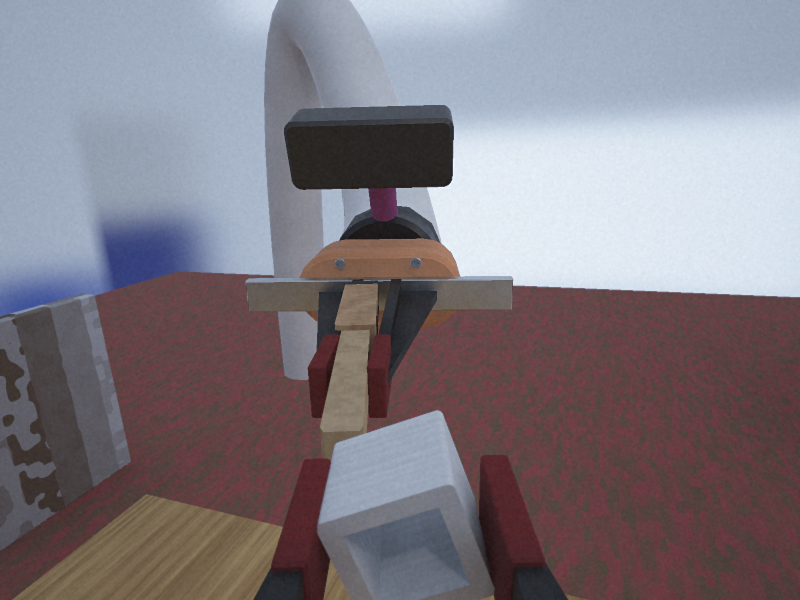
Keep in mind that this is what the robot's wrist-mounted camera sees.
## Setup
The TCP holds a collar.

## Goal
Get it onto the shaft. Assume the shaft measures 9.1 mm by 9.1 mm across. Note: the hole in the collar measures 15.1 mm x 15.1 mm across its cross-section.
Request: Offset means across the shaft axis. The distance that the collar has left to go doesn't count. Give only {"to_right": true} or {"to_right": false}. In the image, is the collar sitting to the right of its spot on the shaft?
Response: {"to_right": true}
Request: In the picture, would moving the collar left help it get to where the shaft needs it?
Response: Yes
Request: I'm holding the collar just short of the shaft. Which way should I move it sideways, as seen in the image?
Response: Left.
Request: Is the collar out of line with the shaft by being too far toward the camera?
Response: Yes
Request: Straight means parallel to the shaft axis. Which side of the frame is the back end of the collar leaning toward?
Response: Left
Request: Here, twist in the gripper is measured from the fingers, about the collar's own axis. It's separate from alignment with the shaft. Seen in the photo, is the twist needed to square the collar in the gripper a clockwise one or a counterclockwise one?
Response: It's a clockwise twist.
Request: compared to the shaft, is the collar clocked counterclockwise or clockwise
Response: counterclockwise
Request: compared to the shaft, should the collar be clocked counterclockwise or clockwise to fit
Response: clockwise
